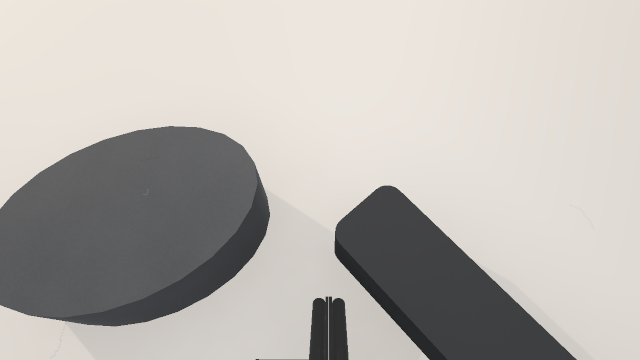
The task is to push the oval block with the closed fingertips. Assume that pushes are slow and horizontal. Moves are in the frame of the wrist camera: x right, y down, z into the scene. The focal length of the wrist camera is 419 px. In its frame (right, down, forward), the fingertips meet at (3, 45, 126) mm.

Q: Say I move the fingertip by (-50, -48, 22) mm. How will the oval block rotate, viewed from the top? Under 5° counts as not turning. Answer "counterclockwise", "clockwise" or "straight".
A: counterclockwise

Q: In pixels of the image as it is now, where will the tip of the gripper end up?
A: (187, 172)

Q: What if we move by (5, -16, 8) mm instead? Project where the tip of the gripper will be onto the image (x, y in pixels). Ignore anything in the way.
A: (344, 269)

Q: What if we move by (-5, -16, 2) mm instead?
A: (313, 275)

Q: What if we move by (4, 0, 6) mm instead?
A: (340, 323)
